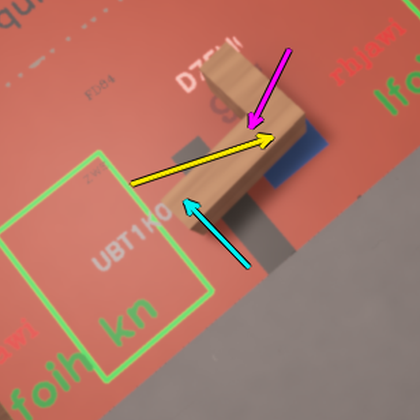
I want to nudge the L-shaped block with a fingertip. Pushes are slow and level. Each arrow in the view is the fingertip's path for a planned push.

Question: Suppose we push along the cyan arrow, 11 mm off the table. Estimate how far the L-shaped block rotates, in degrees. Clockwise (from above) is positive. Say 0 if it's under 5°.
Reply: 34
